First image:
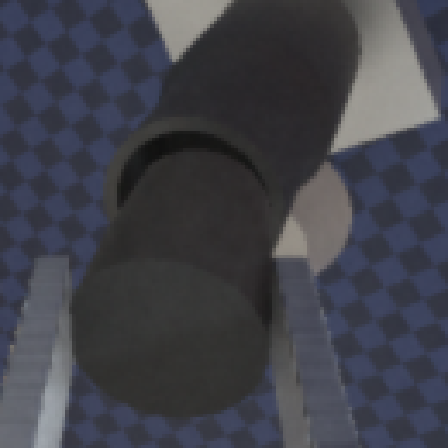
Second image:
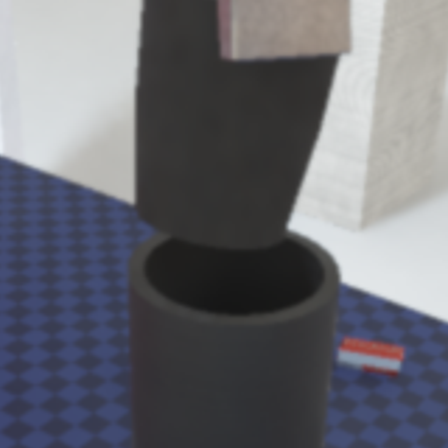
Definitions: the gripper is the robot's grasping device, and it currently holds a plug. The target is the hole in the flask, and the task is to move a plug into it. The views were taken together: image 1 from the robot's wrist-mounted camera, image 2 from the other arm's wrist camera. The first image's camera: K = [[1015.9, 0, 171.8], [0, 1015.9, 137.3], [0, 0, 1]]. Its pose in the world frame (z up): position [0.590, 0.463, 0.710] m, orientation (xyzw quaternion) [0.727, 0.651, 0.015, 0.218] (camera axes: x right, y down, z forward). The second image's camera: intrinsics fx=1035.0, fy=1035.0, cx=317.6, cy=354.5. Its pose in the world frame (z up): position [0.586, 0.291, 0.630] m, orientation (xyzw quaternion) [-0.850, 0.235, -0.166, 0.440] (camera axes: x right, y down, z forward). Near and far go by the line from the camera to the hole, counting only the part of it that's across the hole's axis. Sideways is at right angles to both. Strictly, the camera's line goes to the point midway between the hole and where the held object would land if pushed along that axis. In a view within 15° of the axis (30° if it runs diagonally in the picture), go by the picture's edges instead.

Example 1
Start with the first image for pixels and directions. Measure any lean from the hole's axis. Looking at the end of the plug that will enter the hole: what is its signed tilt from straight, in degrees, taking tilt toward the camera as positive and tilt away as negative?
7°
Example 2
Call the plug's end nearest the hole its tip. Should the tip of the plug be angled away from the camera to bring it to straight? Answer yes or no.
yes
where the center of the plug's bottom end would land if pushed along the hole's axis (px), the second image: [210, 260]
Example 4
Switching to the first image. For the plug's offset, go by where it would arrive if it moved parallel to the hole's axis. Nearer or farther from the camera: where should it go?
farther
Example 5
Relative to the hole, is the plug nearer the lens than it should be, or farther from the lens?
Nearer
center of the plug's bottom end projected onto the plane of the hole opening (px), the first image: [211, 192]
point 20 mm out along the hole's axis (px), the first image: [161, 255]
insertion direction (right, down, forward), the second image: [-0.08, 0.83, 0.56]
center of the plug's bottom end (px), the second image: [211, 220]
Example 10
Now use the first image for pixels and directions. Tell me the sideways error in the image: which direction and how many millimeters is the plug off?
Right, 2 mm
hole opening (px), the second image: [235, 268]
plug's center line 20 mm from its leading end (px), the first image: [182, 282]
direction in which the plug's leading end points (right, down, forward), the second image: [-0.20, 0.89, 0.42]
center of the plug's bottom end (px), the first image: [201, 208]
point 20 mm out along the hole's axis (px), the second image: [239, 146]
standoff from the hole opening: 7 mm
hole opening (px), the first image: [191, 205]
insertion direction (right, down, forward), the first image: [0.26, -0.34, 0.90]
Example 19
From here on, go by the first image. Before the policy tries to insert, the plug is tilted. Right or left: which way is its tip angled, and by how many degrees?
Left, 9 degrees
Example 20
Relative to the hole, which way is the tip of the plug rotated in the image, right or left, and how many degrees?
Left, 9 degrees
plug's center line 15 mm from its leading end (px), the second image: [227, 123]
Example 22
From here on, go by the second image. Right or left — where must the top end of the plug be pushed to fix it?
It must be pushed to the left.
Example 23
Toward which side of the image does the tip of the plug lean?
Left
